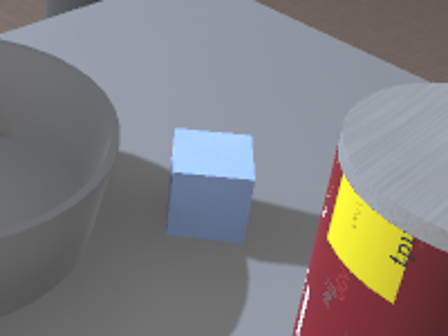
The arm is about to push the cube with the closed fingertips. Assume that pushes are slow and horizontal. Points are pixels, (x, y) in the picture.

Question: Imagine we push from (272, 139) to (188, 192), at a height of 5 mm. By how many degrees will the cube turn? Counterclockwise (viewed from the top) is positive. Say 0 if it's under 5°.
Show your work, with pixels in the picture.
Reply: In the picture, it goes mostly left.
The center of mass is at (208, 184). Projected to the push's height, it's at (205, 206).
The push's line passes above the center of mass.
Pushing left, above the center of mass, turns it counterclockwise.
Answer: 36
